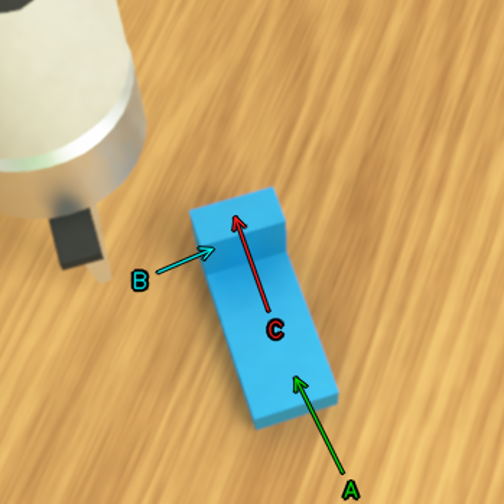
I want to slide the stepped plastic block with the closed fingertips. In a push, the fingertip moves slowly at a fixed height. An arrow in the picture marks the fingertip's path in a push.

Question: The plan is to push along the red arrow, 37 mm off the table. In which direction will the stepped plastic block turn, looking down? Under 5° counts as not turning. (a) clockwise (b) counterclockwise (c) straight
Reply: c
